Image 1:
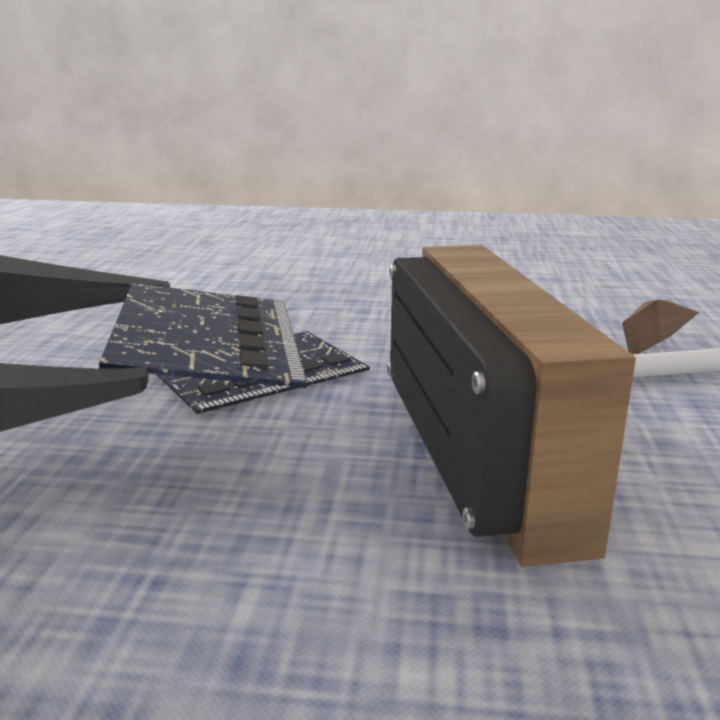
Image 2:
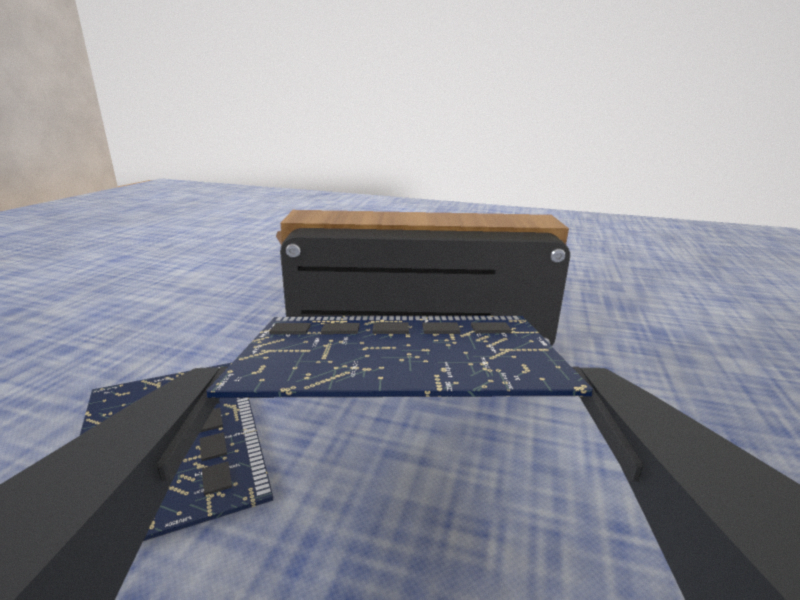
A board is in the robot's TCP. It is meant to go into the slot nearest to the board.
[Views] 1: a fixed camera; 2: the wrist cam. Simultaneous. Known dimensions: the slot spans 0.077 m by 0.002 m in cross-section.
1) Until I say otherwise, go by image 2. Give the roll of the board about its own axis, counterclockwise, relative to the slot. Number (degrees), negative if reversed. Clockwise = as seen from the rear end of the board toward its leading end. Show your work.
Across its leading end, its midline runs from (280, 319) to (516, 318)
Matched to the slot, that would run from (279, 316) to (516, 320)
So it's rolled about 1° counterclockwise
Answer: 1

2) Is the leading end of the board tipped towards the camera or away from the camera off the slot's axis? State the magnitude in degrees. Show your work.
If it were straight, the board would be seen about 26° from end-on
It's seen about 16° from end-on
Its rear end leans 26 - 16 = 10° towards the camera, so its leading end points away from the camera
Answer: away, 10°

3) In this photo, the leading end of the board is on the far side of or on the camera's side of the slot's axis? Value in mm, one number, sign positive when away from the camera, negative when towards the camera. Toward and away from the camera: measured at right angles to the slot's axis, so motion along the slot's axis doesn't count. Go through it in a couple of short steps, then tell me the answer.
Image 2: leading end at (398, 318), slot at (396, 270)
Image 1: leading end at (293, 338), slot at (419, 327)
Let g be the gap along the axis, d the offset away from image 2's camera, and s the offset to the right in image 2
s ≈ 0.9 mm
In image 2 it looks 14.9 mm out along the axis: 0.35 g + 0.94 d - 0.01 s = 14.9
In image 1 it looks 39.0 mm out along the axis: 0.97 g + 0.08 d - 0.22 s = 39.0
Solving: g = 40.3 mm, d = 0.8 mm
Answer: 0.8

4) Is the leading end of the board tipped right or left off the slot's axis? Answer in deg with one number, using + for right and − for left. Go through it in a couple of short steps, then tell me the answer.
Leading end at (398, 318)
50 mm back along its center line: (400, 388)
If it were straight, that would be at (398, 424)
The difference has a component of 1.6 px right
At about 4.84 px/mm, that's 1.6 / 4.84 = 0.3 mm
Its rear end leans asin(0.3 / 50) = 0° that way
Answer: 0
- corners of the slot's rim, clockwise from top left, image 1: (395, 291), (452, 369), (451, 376), (395, 296)
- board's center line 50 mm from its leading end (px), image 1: (126, 319)
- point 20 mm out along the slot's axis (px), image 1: (358, 330)
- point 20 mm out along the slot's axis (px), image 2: (396, 290)
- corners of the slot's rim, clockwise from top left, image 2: (300, 266), (492, 269), (492, 274), (301, 271)
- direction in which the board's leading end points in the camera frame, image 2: [-0.01, -0.24, 0.97]
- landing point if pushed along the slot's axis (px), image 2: (399, 272)
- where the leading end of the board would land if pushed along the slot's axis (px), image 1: (420, 331)
